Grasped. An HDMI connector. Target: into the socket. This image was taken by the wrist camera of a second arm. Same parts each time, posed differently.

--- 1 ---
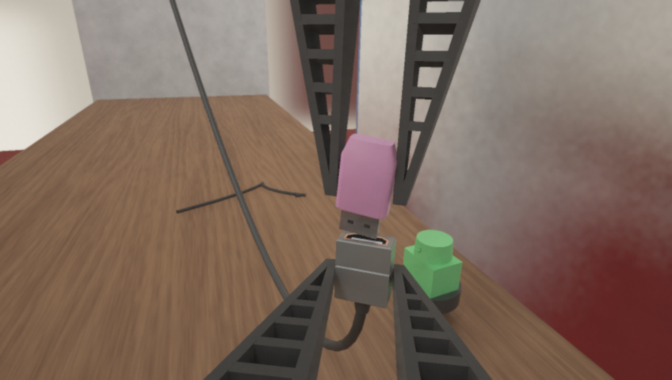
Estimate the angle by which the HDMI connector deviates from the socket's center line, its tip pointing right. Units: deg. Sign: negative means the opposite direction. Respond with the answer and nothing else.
-4
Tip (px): (359, 231)

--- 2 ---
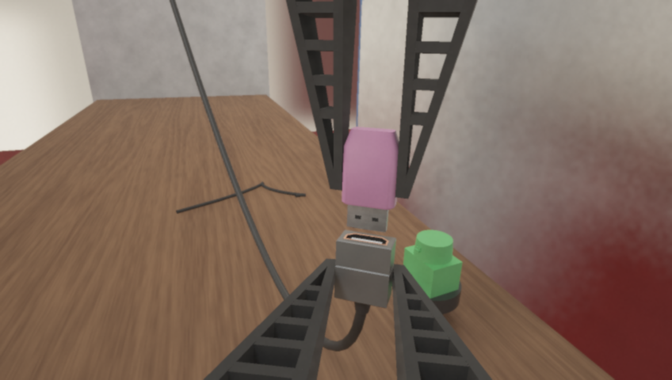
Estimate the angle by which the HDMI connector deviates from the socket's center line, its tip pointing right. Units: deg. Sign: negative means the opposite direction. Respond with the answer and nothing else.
0
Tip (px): (367, 227)

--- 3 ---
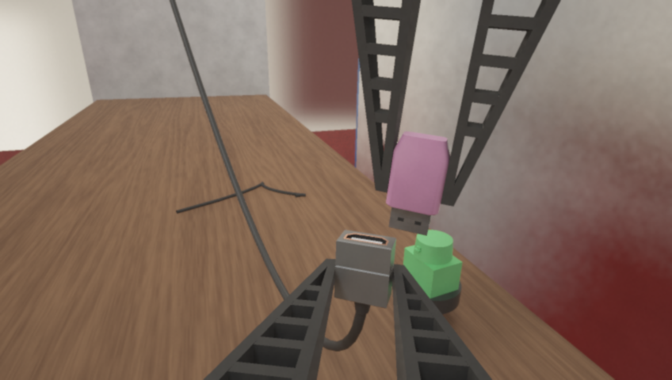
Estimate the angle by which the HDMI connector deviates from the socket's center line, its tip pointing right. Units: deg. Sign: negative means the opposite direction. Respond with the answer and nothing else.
-4
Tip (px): (408, 229)

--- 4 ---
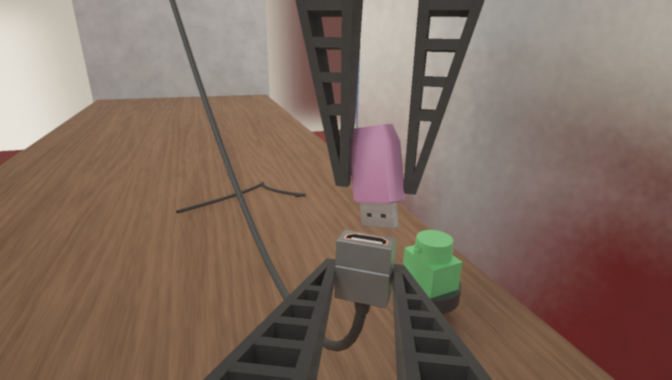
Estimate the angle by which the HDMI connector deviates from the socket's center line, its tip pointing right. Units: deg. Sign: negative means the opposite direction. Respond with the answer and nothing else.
9
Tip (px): (381, 226)

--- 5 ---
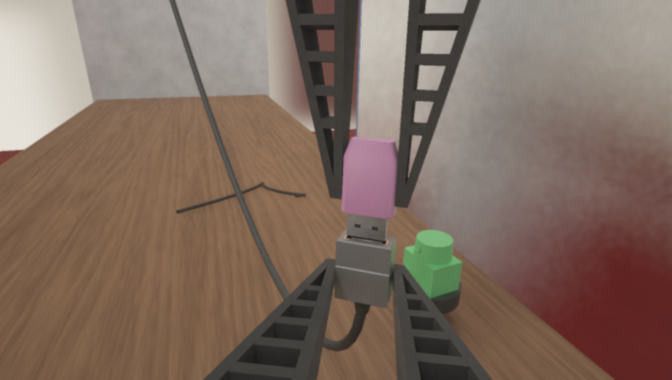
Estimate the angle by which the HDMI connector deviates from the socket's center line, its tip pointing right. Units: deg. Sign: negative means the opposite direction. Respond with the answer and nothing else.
0
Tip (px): (366, 236)

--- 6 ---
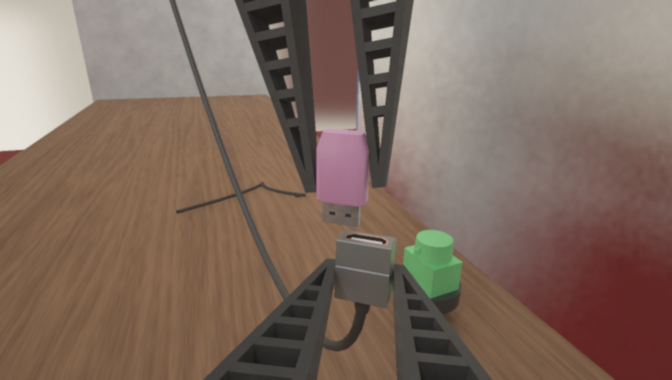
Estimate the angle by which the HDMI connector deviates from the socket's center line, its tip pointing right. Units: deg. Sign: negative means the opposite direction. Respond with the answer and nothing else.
1
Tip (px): (341, 222)

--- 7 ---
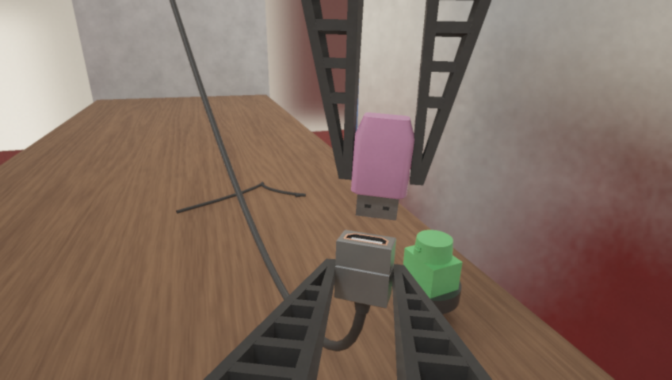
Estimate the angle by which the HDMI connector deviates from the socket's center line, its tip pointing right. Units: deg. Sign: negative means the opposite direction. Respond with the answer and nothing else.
-2
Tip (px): (376, 215)
